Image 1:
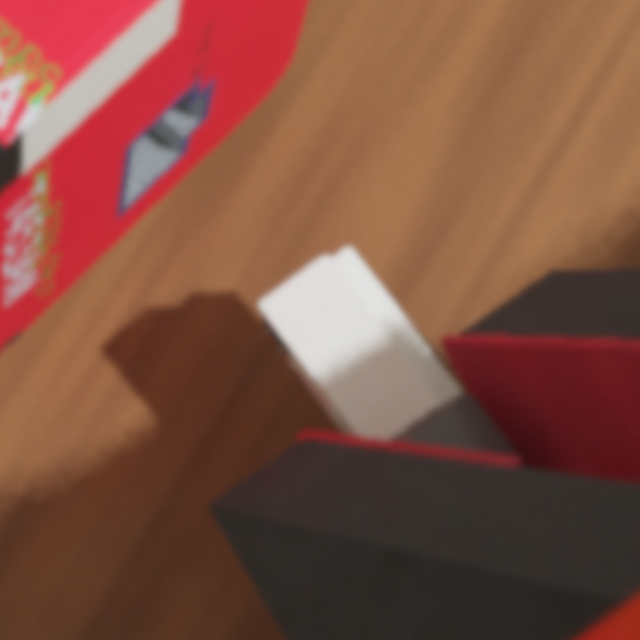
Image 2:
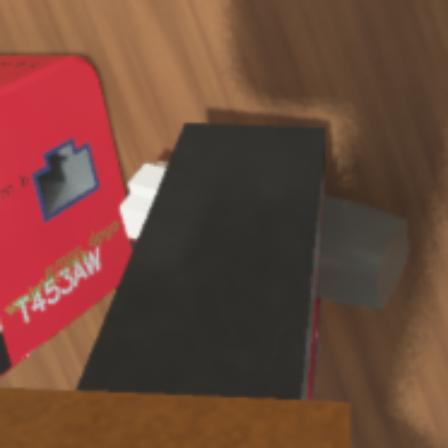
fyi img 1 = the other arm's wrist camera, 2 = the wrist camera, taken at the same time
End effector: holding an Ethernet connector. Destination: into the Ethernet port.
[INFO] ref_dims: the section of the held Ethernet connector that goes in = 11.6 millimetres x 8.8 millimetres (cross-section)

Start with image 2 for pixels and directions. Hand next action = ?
Tilt the Ethernet connector's back end 7 degrees toward the top of the picture and 9 degrees toward the viewer, pivoting on its leading end. Turn it 15 degrees clockwise, as seen from its back end. Move the Ethernet connector 1.5 mm toward the top of the picture and 0.8 mm toward the viewer. Then slide it straight in.
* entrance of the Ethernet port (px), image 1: (157, 149)
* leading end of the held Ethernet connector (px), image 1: (293, 290)
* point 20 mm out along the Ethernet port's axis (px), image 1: (339, 305)
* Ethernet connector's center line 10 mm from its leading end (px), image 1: (368, 389)
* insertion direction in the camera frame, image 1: [-0.72, -0.65, 0.26]
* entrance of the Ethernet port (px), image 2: (67, 181)
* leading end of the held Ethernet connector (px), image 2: (142, 197)
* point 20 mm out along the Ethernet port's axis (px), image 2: (157, 190)
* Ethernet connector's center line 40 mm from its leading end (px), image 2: (367, 257)
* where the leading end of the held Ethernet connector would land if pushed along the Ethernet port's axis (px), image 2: (69, 190)
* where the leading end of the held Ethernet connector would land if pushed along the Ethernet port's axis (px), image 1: (143, 162)

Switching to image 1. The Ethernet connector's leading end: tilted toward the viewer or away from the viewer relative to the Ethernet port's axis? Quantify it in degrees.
0 degrees

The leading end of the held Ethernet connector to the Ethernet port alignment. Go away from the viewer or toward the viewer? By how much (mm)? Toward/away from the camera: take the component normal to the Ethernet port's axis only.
away, 0.6 mm
